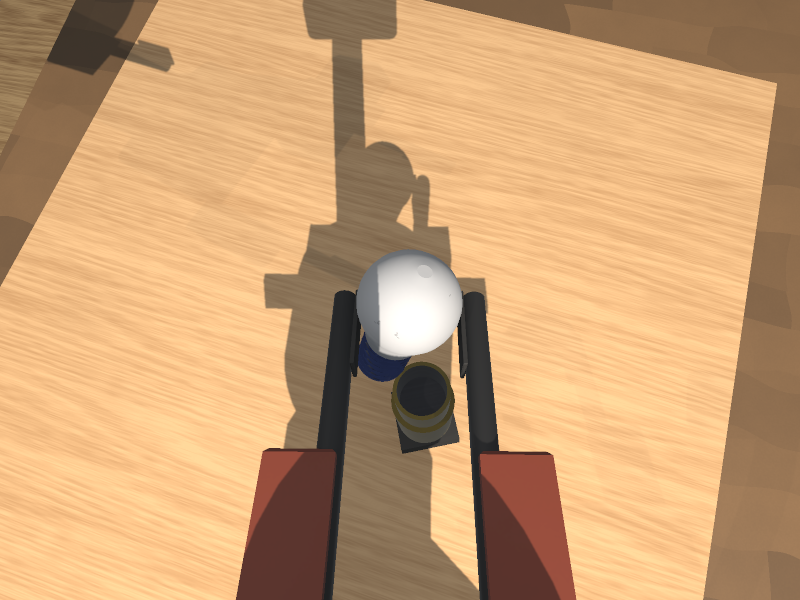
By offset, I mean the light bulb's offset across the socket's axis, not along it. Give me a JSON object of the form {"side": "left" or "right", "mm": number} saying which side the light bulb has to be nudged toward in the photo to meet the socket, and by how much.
{"side": "right", "mm": 13.3}

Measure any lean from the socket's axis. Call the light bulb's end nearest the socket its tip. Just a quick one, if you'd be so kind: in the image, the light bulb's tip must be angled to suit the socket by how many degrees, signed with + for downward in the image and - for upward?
-10.5°

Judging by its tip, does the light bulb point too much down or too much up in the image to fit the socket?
down

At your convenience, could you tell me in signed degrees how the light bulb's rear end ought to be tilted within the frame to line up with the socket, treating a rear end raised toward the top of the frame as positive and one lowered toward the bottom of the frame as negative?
-10.5°

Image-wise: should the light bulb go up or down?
Down

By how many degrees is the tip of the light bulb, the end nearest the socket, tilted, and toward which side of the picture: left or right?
18.5° to the left

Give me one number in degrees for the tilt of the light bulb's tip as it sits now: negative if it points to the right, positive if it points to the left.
+18.5°

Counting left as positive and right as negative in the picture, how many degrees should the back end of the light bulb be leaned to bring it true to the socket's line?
18.5°
